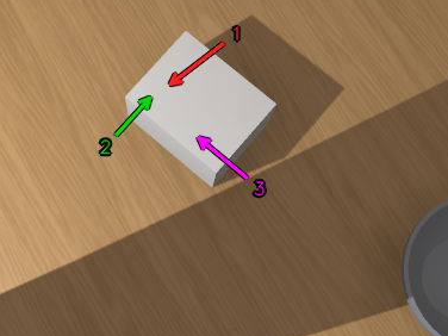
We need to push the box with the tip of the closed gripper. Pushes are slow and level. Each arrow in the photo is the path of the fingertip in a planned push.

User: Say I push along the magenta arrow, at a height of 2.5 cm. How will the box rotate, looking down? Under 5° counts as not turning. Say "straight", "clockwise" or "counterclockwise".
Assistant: clockwise
